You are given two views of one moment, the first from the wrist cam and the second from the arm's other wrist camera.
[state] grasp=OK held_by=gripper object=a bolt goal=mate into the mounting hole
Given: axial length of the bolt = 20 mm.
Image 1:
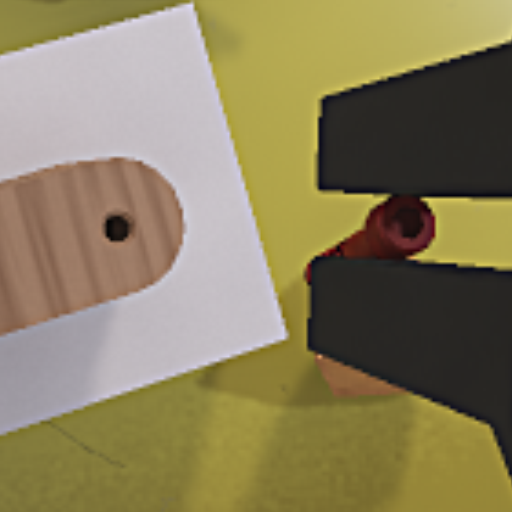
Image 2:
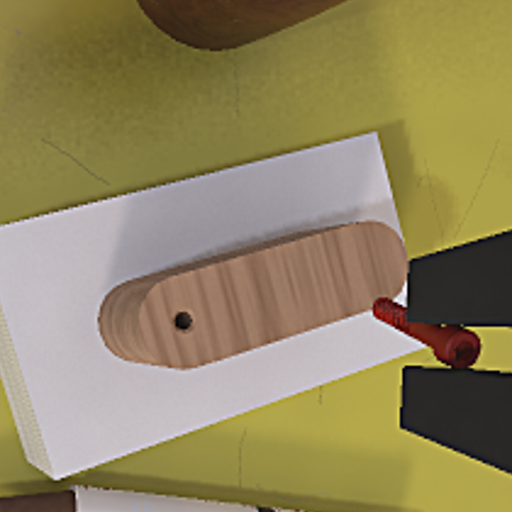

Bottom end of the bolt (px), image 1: (320, 275)
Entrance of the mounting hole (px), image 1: (117, 229)
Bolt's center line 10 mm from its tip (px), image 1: (361, 250)
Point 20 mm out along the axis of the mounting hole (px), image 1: (151, 232)
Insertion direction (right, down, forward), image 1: [-0.25, -0.02, 0.97]
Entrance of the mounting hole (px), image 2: (184, 320)
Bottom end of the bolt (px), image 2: (381, 307)
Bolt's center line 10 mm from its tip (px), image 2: (421, 328)
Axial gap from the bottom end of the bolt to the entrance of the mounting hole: 80 mm
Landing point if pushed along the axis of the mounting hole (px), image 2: (180, 309)
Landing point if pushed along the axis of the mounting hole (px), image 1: (123, 245)
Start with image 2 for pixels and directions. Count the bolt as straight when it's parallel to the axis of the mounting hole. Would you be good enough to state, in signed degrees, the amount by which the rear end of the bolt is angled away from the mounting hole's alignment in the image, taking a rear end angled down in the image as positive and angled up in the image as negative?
+14.2°
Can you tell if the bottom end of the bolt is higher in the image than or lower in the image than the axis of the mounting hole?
Higher
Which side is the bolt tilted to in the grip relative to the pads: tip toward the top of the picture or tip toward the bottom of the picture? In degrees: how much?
14.3° up
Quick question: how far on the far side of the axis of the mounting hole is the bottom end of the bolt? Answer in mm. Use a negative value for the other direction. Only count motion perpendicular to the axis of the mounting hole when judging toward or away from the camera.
-1
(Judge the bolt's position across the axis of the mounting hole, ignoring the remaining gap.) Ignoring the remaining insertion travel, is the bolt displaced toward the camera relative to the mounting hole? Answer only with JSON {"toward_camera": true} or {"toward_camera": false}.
{"toward_camera": true}
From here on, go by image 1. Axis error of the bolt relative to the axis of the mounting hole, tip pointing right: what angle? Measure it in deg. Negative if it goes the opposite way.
-0.7
